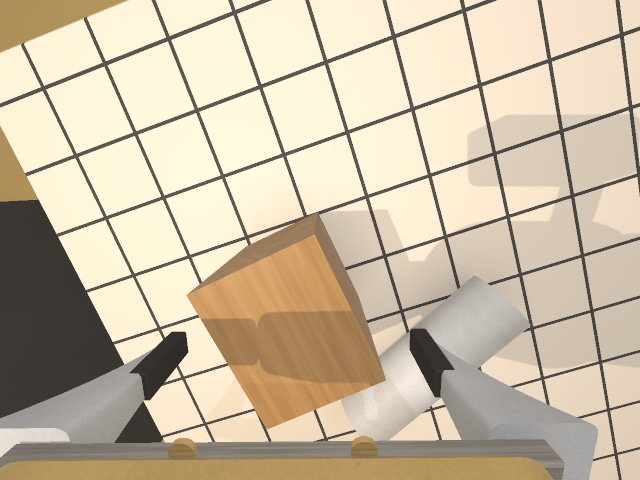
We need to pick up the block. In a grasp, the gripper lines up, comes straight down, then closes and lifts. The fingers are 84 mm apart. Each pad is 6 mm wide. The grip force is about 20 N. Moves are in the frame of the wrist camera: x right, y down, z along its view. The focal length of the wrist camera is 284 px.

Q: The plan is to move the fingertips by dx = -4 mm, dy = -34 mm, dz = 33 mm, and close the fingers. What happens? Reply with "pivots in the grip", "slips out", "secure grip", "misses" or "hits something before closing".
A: slips out

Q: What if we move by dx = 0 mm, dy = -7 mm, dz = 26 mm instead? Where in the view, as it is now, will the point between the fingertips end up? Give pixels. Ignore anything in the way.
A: (303, 306)

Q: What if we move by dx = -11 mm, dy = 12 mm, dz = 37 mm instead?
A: (281, 338)

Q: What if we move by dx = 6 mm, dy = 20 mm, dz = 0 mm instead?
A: (313, 393)

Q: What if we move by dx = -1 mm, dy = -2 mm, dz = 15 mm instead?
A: (297, 323)
